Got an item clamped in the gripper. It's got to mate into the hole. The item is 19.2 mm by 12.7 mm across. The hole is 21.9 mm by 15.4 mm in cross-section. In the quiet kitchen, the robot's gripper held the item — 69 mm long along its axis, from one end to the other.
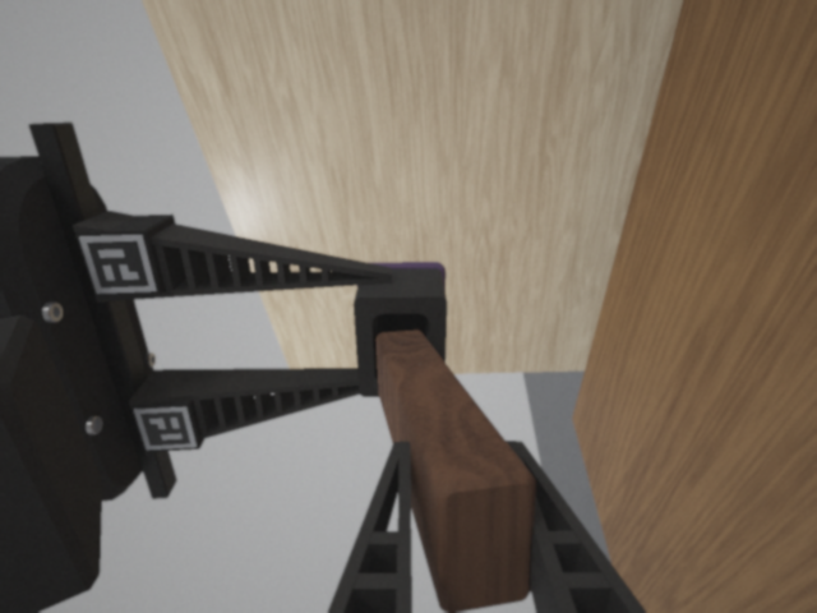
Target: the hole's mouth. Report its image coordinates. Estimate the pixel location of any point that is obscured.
(401, 349)
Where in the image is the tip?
(400, 364)
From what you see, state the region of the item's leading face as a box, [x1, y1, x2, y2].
[379, 332, 420, 396]
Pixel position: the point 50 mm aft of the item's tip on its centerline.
(448, 465)
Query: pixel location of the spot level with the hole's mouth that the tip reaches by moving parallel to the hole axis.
(400, 358)
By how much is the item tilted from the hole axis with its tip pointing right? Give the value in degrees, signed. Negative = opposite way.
-10
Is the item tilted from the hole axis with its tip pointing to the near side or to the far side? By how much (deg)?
far side, 12°
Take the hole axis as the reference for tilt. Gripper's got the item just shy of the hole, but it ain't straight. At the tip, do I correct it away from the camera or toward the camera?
Toward
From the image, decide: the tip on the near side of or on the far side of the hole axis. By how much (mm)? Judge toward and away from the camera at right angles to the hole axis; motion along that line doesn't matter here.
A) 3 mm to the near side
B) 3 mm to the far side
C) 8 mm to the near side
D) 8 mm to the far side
B
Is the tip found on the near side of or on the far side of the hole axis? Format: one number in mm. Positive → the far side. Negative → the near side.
3
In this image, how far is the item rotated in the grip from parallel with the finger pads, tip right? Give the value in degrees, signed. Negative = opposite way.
-10
